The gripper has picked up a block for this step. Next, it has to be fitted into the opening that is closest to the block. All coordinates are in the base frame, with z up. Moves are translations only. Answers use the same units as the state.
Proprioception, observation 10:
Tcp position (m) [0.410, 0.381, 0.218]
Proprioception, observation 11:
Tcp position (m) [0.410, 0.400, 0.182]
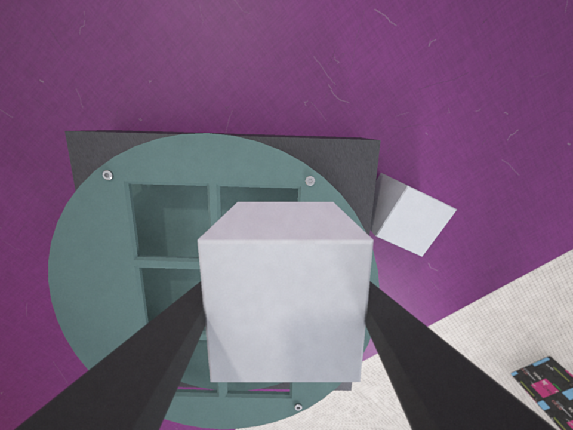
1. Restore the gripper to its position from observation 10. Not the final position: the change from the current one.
[0.000, -0.019, 0.036]
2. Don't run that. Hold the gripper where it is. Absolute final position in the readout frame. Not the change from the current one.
[0.410, 0.400, 0.182]
